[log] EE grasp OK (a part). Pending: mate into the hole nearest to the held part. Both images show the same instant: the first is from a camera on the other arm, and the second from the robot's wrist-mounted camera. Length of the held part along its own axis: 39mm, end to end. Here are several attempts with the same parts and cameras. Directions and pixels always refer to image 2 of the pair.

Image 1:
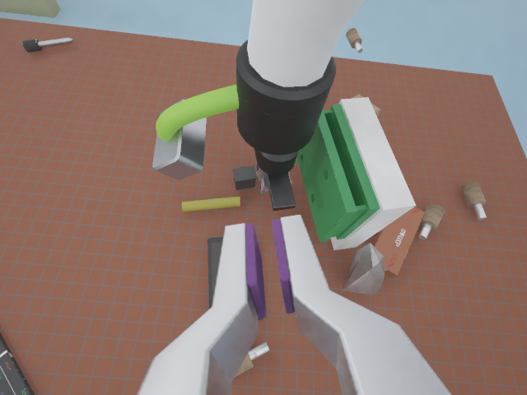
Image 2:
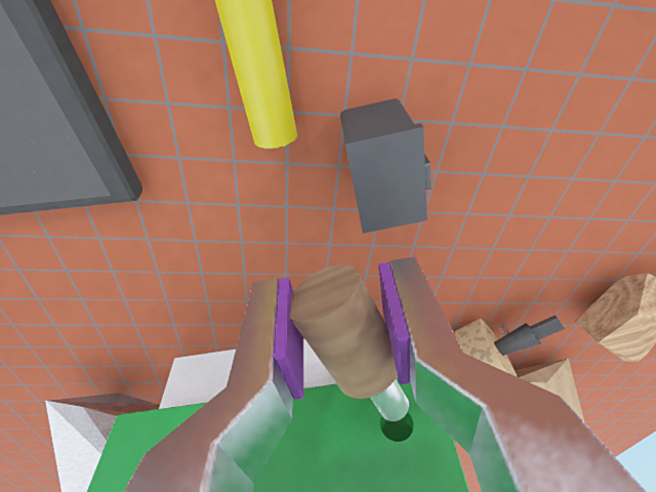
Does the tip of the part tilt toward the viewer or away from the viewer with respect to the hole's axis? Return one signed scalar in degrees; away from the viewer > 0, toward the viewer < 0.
-10
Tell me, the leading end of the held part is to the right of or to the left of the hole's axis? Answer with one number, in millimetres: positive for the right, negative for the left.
-0.1
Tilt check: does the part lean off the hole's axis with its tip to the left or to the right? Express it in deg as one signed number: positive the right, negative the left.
19
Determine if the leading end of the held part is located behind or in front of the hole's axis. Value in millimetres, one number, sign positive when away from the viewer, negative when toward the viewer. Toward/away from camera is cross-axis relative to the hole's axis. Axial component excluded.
1.7
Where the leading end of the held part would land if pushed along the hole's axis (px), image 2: (395, 416)

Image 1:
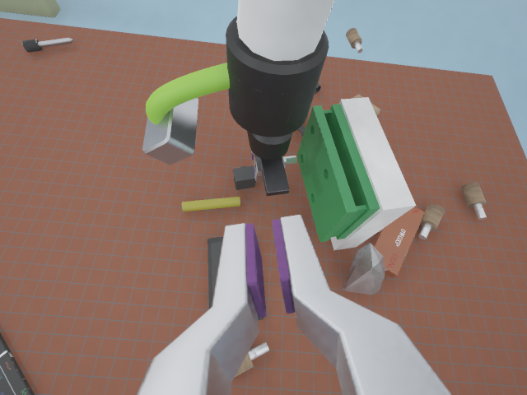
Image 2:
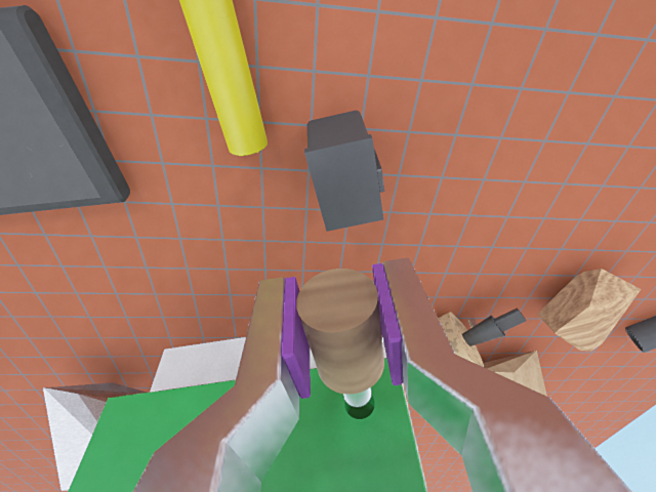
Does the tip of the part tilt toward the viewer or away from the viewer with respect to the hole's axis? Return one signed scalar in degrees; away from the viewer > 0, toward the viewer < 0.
0
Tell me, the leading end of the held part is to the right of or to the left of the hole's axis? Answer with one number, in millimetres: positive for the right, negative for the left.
0.0
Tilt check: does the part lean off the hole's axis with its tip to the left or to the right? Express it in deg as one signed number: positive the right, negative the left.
0
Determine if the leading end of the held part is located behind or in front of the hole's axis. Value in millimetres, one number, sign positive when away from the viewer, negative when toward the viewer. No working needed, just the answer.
0.0
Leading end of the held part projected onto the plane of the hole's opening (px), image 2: (359, 403)

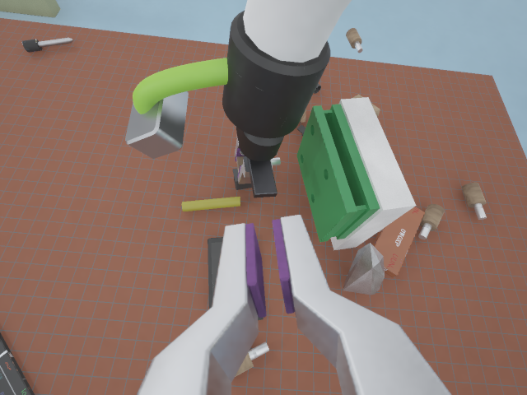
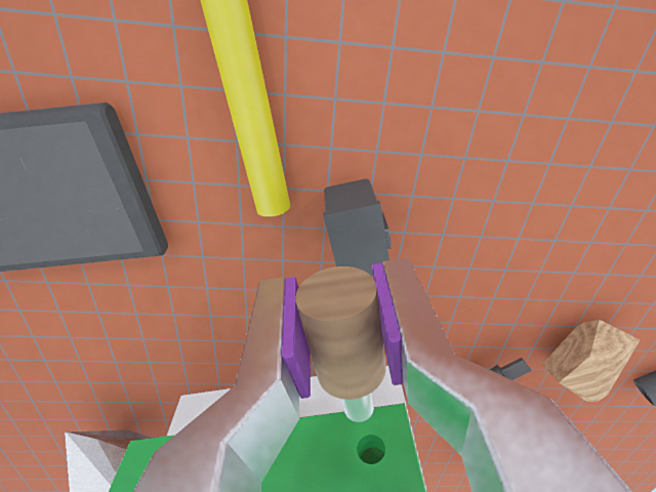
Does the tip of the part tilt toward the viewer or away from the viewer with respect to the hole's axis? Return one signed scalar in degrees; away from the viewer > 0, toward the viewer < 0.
0
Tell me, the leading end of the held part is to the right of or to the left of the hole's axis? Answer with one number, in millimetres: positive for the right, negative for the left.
-1.1
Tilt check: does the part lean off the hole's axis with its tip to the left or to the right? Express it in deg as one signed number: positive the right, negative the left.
0
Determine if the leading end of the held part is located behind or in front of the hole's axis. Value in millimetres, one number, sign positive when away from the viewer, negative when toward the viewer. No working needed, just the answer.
-1.2
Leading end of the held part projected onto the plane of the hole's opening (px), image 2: (368, 454)

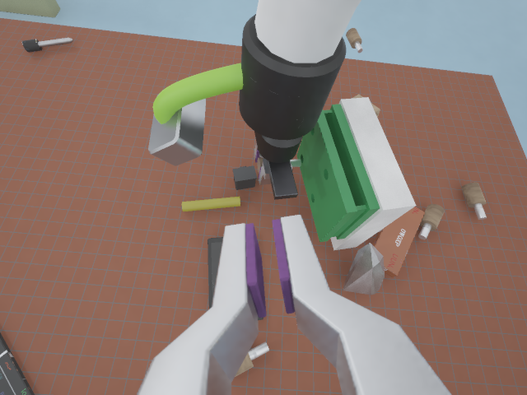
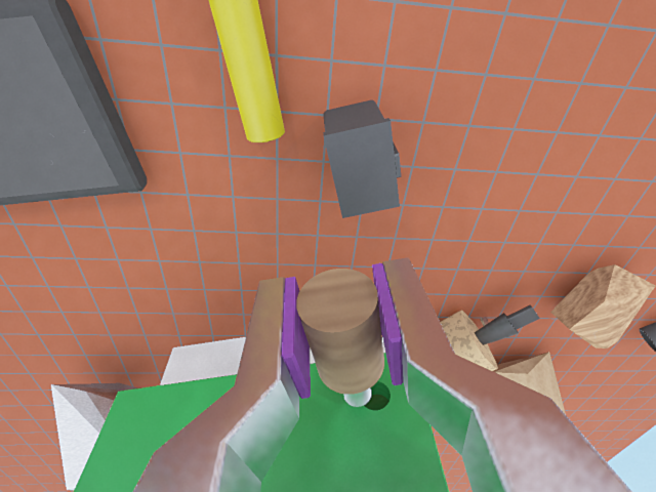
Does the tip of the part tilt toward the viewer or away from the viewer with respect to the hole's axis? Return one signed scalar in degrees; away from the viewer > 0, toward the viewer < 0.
2
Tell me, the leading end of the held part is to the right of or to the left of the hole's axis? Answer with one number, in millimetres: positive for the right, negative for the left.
-4.6
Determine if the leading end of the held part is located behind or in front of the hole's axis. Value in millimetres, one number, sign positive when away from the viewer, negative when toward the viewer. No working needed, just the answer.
-0.4
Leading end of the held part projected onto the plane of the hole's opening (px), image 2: (358, 399)
